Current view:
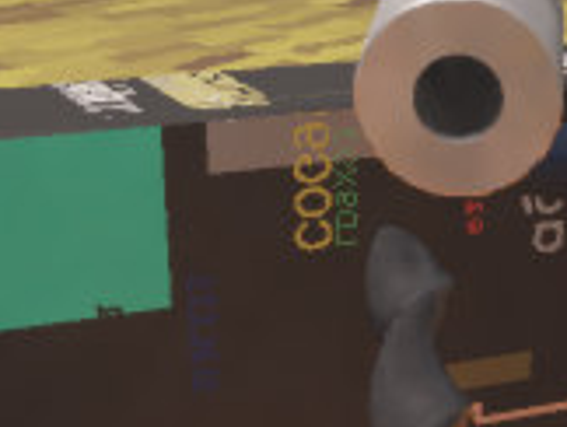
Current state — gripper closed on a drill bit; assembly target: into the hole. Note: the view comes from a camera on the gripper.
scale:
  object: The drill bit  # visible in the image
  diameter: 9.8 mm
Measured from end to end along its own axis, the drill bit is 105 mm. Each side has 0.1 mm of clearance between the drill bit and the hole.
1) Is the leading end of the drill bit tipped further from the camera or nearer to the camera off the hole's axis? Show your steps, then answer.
Leading end at (409, 259)
30 mm back along its center line: (421, 400)
If it were straight, that would be at (384, 384)
The difference has a component of 9.6 px further from the camera
At about 9.41 px/mm, that's 9.6 / 9.41 = 1.0 mm
Its rear end leans asin(1.0 / 30) = 2° that way, so its leading end points nearer to the camera
=> nearer
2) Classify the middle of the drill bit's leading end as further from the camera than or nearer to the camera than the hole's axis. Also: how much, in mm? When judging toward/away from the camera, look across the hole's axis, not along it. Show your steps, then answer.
Leading end at (409, 259), hole at (458, 98)
Gap along the axis ≈ 11.7 mm
Pushed straight in, it lands at (417, 219)
Its miss has a component of 125.7 px further from the camera
Scale that way ≈ 8.45 px/mm
Offset = 125.7 / 8.45 = 14.9 mm
=> 14.9 mm further
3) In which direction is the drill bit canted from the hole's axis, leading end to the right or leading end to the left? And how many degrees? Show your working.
Leading end at (409, 259)
30 mm back along its center line: (421, 400)
If it were straight, that would be at (384, 384)
The difference has a component of 39.1 px to the right
At about 10.65 px/mm, that's 39.1 / 10.65 = 3.7 mm
Its rear end leans asin(3.7 / 30) = 7° that way, so its leading end points to the left
=> 7° left
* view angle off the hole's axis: 18°
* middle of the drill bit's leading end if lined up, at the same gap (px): (451, 134)
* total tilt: 7°
